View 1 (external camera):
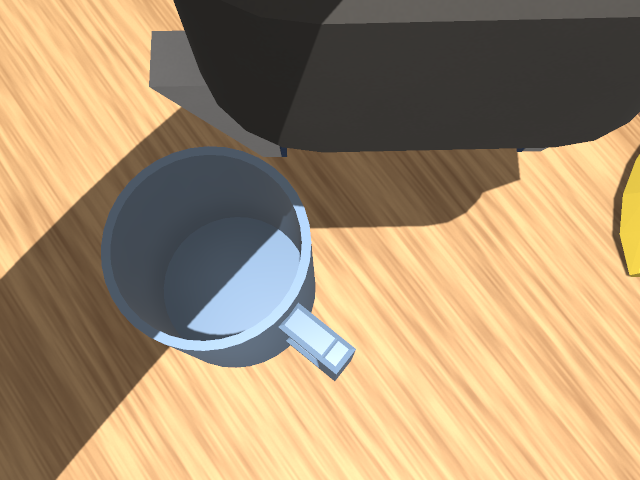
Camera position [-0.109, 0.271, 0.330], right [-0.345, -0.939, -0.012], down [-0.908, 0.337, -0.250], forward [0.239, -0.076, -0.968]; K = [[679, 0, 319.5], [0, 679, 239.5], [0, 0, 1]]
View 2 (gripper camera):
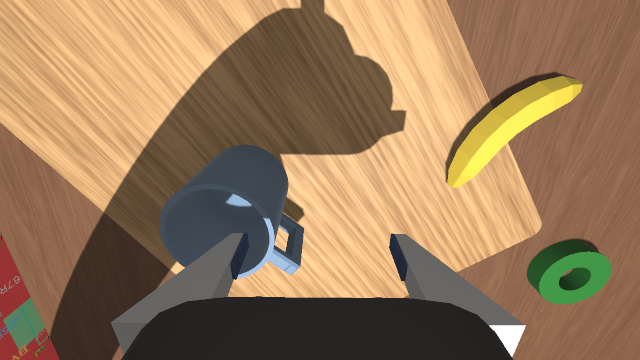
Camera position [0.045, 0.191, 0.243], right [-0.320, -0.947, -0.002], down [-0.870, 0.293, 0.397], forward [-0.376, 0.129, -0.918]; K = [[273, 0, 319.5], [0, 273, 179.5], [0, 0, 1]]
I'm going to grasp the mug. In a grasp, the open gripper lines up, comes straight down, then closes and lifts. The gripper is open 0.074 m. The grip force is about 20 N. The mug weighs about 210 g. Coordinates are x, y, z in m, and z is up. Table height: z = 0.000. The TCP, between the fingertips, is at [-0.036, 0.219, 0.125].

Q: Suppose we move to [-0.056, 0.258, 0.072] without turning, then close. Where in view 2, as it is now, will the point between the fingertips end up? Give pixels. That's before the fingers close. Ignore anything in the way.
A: [279, 232]

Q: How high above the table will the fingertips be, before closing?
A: 0.072 m

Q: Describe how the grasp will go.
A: It's held firmly, and lifts cleanly.

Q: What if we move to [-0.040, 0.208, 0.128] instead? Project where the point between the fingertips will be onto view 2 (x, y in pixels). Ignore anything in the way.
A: [342, 244]

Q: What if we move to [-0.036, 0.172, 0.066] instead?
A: [383, 171]
